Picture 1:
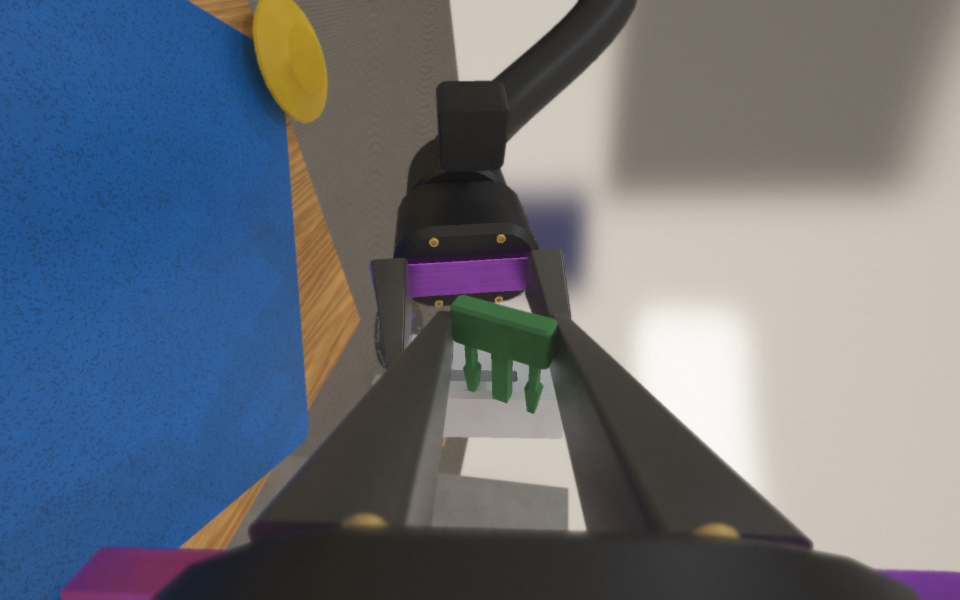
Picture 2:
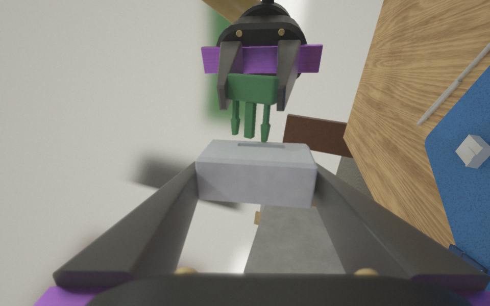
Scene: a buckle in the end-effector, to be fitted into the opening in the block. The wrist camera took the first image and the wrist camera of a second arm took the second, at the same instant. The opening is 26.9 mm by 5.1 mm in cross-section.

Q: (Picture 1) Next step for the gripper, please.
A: Swing the buckle's back end 2° right, pivoting on its leading end. Roll it 24° counterclockwise, as seen from its back end. Move the buckle 8.2 mm left and 9.9 mm to the far side. Then guide it straight in.

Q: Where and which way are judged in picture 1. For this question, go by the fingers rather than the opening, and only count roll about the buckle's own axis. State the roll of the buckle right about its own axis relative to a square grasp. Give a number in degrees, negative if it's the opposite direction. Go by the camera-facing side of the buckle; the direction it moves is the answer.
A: -24

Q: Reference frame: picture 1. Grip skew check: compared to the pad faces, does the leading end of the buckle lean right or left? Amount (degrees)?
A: 3° right
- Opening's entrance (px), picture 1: [478, 375]
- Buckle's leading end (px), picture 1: [502, 397]
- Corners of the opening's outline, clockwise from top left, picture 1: [440, 369], [516, 370], [517, 381], [439, 380]
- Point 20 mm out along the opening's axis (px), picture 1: [478, 333]
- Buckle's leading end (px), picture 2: [249, 137]
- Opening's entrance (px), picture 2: [261, 145]
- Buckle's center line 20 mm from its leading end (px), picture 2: [250, 105]
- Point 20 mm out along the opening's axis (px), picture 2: [262, 110]
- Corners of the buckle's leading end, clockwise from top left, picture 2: [231, 134], [235, 133], [267, 140], [264, 142]
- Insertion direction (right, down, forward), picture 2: [-0.01, 0.93, 0.37]
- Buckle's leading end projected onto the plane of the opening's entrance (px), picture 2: [249, 139]
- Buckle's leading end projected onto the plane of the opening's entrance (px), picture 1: [502, 399]
